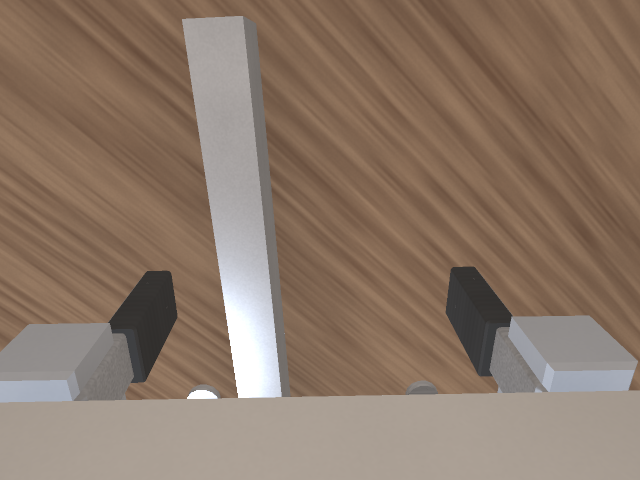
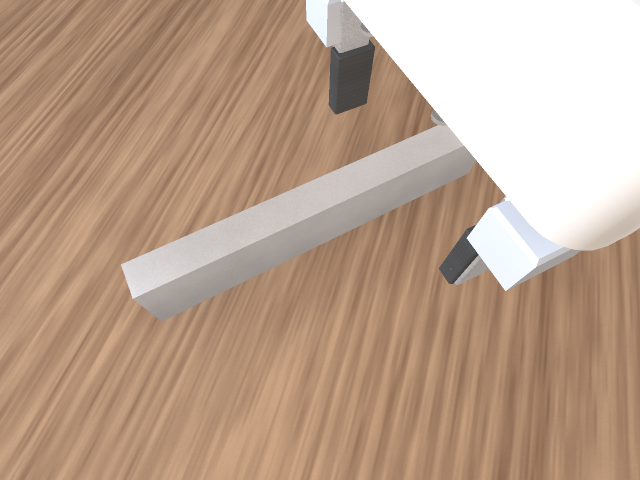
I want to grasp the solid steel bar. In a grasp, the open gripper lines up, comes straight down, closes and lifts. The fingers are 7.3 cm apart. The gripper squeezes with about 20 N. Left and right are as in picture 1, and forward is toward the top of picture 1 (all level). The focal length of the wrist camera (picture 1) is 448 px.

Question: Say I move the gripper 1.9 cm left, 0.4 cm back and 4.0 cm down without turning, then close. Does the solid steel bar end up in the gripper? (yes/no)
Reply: yes

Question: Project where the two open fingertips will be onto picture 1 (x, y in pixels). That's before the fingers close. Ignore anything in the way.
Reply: (153, 249) and (360, 246)

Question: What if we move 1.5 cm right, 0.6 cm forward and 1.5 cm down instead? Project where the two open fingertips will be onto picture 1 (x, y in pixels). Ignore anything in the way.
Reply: (238, 249) and (486, 246)

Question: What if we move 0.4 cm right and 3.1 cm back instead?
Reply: (202, 386) and (449, 382)

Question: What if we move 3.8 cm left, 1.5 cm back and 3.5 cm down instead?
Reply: (98, 284) and (308, 281)

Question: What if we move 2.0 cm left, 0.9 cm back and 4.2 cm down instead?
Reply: (155, 258) and (357, 256)

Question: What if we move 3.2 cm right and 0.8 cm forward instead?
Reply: (296, 265) and (572, 261)

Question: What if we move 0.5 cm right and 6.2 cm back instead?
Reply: (216, 464) and (443, 459)

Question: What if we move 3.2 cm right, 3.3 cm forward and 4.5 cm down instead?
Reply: (296, 140) and (514, 138)

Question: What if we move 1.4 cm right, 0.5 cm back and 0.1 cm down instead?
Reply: (231, 307) and (497, 303)
